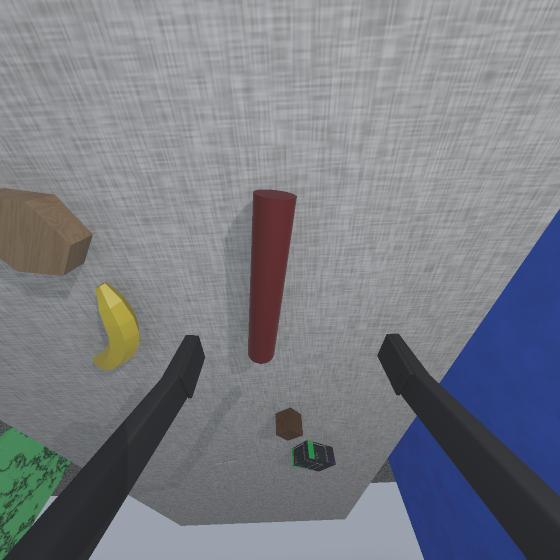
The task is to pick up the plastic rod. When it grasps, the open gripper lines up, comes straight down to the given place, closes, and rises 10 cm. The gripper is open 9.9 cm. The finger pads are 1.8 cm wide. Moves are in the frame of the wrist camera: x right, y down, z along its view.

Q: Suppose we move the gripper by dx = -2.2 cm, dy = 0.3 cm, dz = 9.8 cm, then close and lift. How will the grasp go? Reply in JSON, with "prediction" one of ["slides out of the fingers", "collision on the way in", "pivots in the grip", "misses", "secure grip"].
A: {"prediction": "secure grip"}
